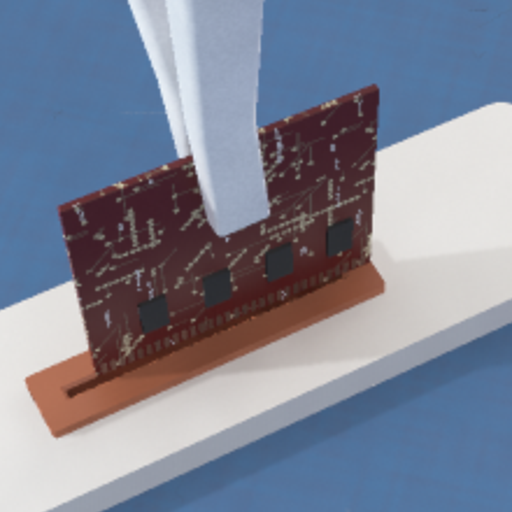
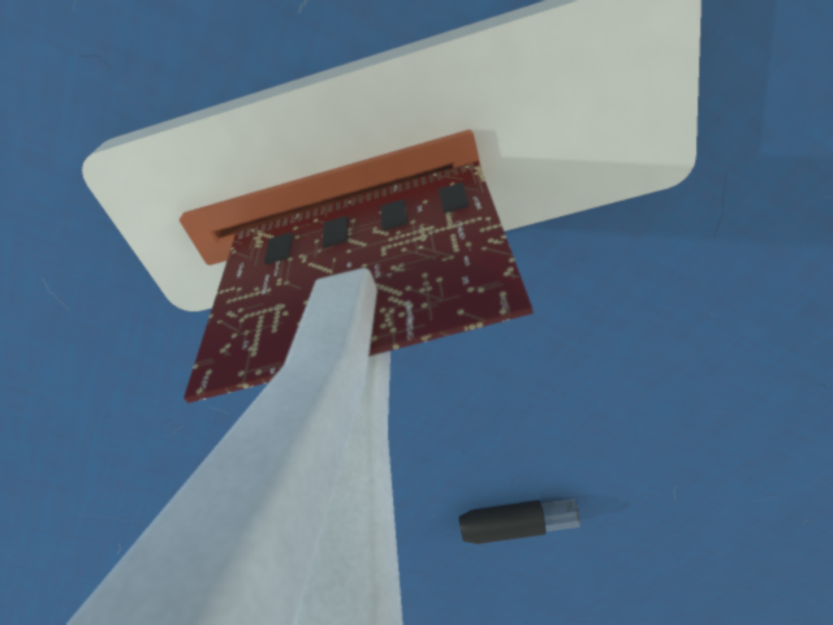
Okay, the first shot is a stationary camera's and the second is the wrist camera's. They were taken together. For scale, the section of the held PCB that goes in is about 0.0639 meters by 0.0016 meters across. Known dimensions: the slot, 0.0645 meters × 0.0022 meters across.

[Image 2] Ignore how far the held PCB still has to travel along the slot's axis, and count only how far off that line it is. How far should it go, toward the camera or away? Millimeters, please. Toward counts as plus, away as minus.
-3 mm
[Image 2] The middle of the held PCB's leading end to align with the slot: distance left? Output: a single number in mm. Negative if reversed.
6
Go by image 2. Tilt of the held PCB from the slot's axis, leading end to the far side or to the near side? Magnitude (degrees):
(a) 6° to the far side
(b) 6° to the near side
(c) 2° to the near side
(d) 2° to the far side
c
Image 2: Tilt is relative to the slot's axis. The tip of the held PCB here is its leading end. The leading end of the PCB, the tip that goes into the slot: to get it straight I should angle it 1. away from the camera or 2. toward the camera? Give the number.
1
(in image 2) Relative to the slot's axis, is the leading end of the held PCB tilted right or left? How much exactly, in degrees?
3° left
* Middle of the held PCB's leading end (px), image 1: (235, 315)
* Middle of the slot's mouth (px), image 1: (208, 330)
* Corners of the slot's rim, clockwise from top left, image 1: (67, 387), (338, 268), (343, 275), (71, 395)
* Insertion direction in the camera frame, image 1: [-0.02, 0.47, 0.88]
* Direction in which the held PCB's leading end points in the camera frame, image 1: [-0.07, 0.44, 0.90]
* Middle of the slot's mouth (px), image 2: (330, 204)
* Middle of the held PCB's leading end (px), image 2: (354, 199)
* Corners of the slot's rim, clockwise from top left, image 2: (215, 232), (450, 166), (452, 174), (219, 239)
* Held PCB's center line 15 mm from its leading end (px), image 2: (354, 231)
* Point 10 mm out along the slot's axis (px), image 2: (327, 223)
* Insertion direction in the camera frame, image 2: [-0.04, -0.62, 0.79]
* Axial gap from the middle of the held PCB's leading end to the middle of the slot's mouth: 1 mm
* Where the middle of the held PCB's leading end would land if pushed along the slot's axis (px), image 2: (354, 197)
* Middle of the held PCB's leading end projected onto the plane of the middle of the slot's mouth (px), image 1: (235, 318)
